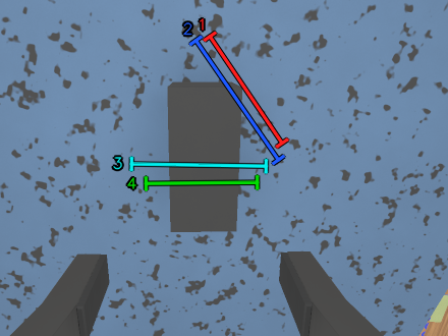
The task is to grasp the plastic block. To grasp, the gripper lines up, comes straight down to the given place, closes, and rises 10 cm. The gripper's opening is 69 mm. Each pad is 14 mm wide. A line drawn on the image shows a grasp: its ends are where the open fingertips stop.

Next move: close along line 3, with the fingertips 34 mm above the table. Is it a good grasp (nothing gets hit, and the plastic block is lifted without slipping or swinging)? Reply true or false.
true
